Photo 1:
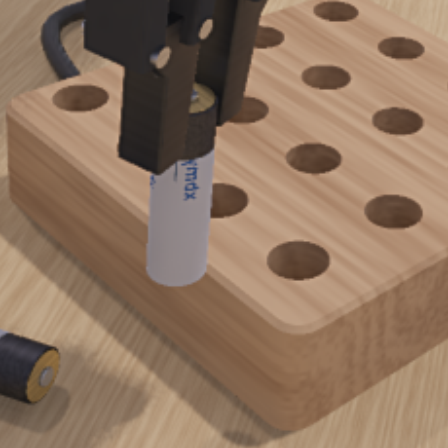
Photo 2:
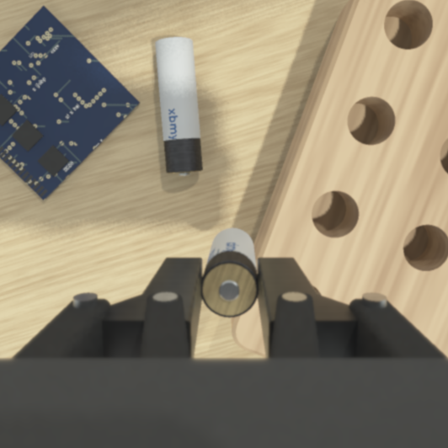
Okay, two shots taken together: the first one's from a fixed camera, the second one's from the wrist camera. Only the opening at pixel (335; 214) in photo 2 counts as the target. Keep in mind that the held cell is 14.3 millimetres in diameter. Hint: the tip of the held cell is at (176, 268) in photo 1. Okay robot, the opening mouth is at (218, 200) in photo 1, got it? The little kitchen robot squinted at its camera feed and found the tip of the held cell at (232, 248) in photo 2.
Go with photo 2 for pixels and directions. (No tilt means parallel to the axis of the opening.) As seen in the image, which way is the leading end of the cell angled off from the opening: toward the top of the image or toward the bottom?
top

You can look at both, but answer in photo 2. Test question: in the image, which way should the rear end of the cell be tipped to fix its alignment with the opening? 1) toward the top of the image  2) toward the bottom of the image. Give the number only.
1

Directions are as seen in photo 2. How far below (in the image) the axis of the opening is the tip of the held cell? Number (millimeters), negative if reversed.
+11

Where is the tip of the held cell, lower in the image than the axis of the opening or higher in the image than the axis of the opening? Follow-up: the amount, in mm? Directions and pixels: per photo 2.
Lower, 11 mm

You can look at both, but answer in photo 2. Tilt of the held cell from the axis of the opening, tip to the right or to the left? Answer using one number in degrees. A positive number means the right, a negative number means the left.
+1
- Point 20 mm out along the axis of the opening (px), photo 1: (220, 138)
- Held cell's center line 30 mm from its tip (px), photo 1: (182, 168)
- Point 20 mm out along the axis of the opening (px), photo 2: (348, 220)
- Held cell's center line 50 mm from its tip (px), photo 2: (229, 289)
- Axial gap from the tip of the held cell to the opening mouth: 5 mm
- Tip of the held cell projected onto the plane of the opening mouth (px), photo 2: (232, 246)
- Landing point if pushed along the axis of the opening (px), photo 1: (176, 285)

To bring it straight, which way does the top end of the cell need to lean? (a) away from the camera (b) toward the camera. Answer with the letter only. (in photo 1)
a

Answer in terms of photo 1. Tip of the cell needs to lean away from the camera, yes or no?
No
